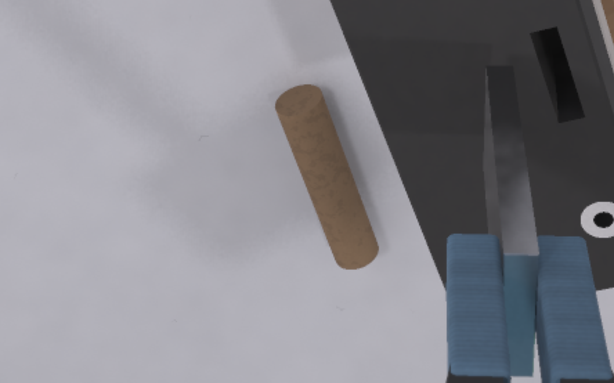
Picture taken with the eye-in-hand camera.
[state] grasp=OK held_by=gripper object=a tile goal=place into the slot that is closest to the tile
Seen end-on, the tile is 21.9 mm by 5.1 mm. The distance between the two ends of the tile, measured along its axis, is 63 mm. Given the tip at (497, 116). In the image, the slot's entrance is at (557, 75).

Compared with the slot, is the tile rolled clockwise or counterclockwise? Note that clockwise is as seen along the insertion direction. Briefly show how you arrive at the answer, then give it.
Across its tip, its midline runs from (484, 115) to (511, 116)
Matched to the slot, that would run from (485, 119) to (510, 112)
So it's rolled about 18° clockwise
=> Clockwise
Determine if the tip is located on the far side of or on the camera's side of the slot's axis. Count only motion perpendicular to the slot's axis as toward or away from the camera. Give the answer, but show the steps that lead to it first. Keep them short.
Tip at (497, 116), slot at (557, 75)
Gap along the axis ≈ 10.8 mm
Pushed straight in, it lands at (497, 85)
Its miss has a component of 7.7 px away from the camera
Scale that way ≈ 4.19 px/mm
Offset = 7.7 / 4.19 = 1.8 mm
=> Far side
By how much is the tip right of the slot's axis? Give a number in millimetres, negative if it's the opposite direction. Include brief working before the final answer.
Tip at (497, 116), slot at (557, 75)
Gap along the axis ≈ 10.8 mm
Pushed straight in, it lands at (497, 85)
Its miss has a component of 60.6 px left
Scale that way ≈ 5.01 px/mm
Offset = 60.6 / 5.01 = 12.1 mm
=> -12.1
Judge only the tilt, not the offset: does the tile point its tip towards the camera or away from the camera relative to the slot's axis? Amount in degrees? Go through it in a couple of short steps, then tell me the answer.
If it were straight, the tile would be seen about 34° from end-on
It's seen about 28° from end-on
Its tail end leans 34 - 28 = 6° towards the camera, so its tip points away from the camera
=> 6 degrees away
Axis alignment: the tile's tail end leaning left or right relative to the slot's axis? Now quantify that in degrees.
3 degrees right
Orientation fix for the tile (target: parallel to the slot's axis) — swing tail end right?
No
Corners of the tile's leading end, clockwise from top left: (486, 65), (513, 65), (509, 165), (483, 165)
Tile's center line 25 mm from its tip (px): (504, 182)
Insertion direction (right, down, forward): [0.09, -0.46, 0.88]
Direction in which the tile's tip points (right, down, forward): [0.06, -0.36, 0.93]
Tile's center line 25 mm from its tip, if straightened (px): (498, 196)
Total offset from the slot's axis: 12.2 mm
